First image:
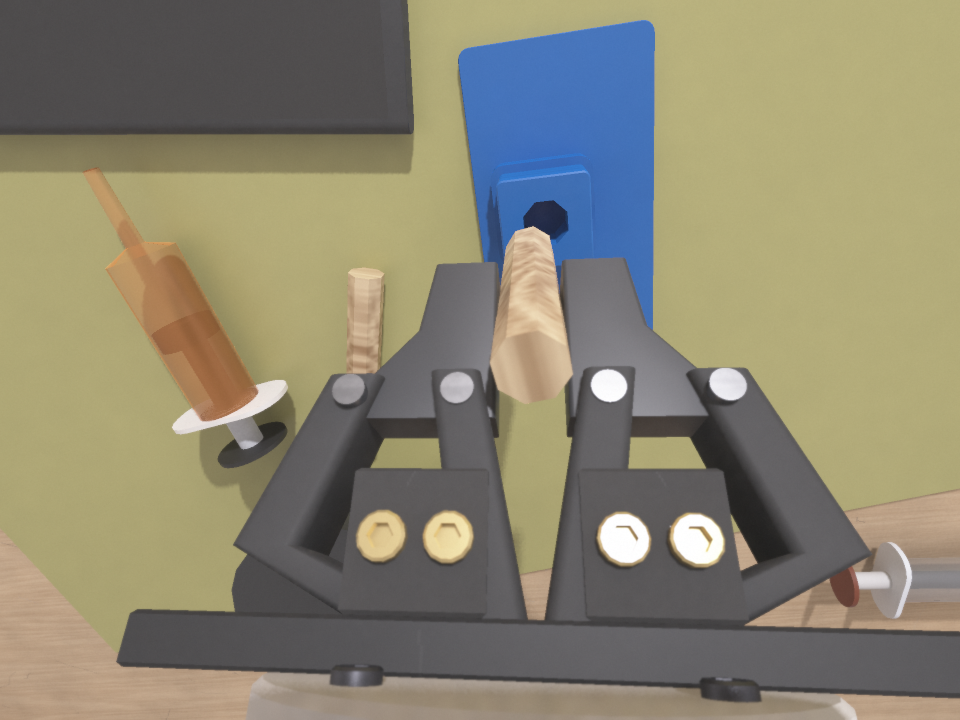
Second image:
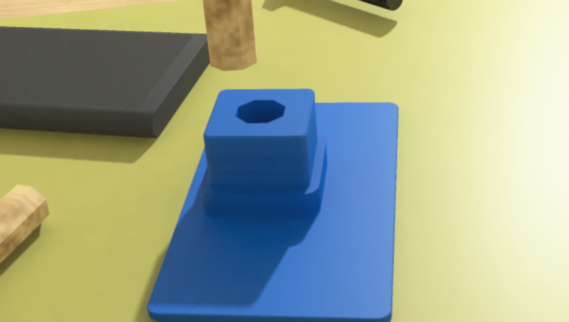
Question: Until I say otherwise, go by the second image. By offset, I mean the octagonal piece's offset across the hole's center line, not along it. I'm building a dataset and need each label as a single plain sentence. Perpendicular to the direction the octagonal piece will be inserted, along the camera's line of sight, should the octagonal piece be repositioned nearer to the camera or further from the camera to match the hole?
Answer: It should be repositioned further from the camera.

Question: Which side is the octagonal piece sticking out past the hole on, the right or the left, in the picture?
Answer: left
